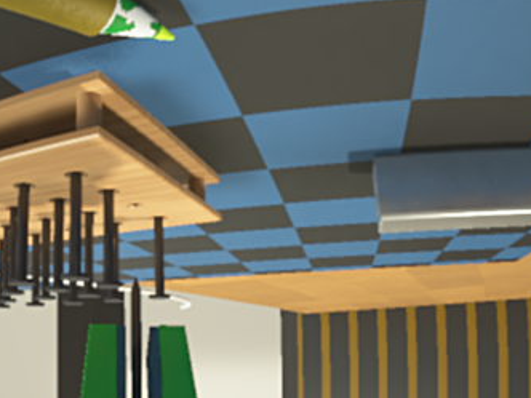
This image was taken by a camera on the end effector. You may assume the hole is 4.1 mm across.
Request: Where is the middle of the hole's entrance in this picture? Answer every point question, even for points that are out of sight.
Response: [135, 206]

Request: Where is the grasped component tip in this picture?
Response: [135, 276]

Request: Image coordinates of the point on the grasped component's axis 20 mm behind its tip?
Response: [136, 349]

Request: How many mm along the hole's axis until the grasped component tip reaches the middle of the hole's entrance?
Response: 19 mm

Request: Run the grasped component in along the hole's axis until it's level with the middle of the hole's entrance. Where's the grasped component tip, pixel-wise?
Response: [135, 205]

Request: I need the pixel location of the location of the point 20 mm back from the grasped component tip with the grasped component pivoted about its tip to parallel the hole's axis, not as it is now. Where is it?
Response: [136, 354]

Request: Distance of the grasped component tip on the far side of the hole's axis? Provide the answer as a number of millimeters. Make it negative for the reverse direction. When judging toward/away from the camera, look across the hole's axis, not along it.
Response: -1

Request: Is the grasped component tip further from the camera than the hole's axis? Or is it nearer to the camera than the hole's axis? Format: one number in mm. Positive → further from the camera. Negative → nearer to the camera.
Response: -1

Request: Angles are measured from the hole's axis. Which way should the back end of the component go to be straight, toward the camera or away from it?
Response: Away from the camera, by 20°.

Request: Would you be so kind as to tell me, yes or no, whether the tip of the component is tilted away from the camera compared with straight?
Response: Yes

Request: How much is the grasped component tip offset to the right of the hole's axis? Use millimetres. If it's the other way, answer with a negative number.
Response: 0

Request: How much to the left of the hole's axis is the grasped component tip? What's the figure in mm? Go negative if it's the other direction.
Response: 0
